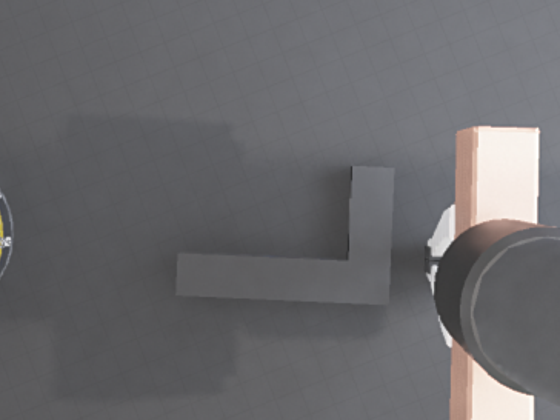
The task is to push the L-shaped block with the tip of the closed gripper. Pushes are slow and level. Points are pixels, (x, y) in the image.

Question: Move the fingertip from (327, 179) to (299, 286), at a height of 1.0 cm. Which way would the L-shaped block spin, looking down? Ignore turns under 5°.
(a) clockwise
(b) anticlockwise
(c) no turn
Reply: c

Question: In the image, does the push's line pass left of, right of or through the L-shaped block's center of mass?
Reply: Through it

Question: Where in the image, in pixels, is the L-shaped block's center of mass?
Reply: (310, 257)

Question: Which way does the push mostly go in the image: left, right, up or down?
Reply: down
